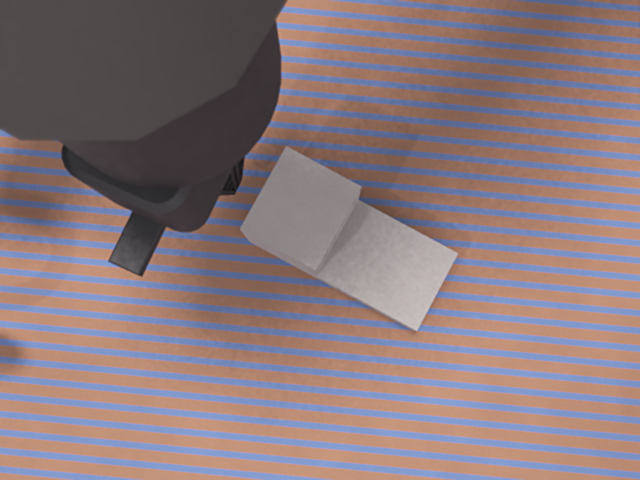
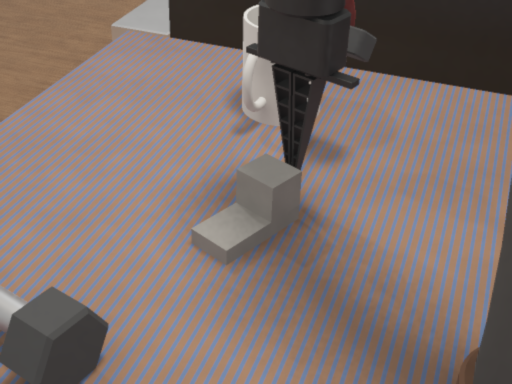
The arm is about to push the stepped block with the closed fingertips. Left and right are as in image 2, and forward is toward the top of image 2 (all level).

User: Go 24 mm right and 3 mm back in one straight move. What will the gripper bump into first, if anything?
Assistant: Nothing
